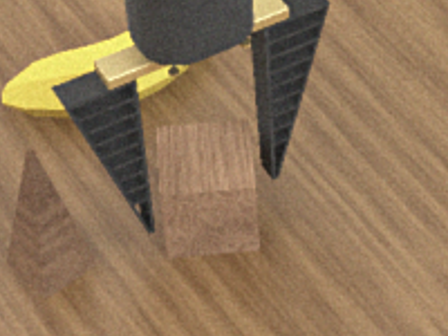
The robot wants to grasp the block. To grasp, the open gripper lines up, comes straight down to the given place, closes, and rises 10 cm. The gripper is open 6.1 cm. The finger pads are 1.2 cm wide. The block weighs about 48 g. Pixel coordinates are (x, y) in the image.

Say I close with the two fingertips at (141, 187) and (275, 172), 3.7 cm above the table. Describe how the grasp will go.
It's held firmly, and lifts cleanly.
